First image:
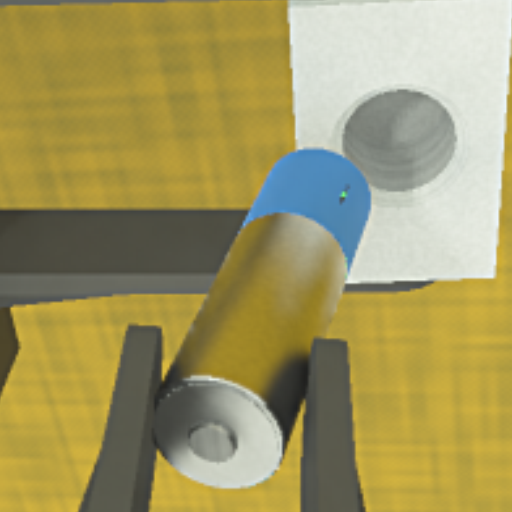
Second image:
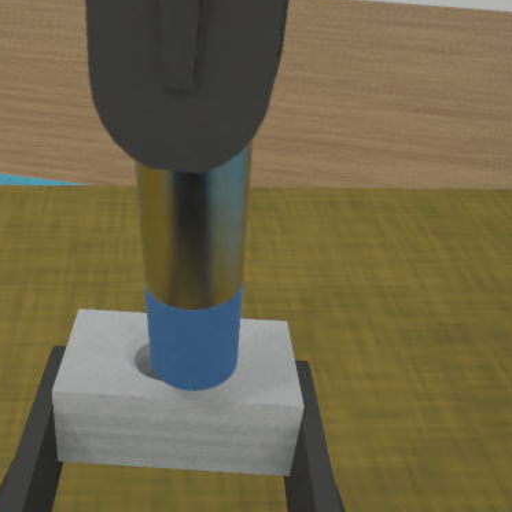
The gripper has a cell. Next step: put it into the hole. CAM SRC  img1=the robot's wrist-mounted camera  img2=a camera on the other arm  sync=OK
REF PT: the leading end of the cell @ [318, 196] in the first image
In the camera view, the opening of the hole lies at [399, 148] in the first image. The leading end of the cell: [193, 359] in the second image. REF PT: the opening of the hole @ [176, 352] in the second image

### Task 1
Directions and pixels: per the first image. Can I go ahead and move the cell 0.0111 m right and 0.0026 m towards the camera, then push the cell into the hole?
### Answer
No. Swing the cell's rear end 12° right and 4° away from the camera, pivoting on its tip. Then make that move, and slide it straight in.
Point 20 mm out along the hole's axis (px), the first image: [409, 232]
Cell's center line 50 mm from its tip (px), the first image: [214, 437]
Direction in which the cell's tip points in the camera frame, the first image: [0.24, -0.59, 0.77]
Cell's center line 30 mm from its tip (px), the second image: [193, 199]
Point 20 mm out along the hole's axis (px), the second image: [182, 252]
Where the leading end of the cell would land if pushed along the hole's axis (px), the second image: [191, 389]
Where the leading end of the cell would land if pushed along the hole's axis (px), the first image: [318, 171]
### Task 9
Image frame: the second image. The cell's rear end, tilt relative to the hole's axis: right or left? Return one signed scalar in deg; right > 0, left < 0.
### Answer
-3
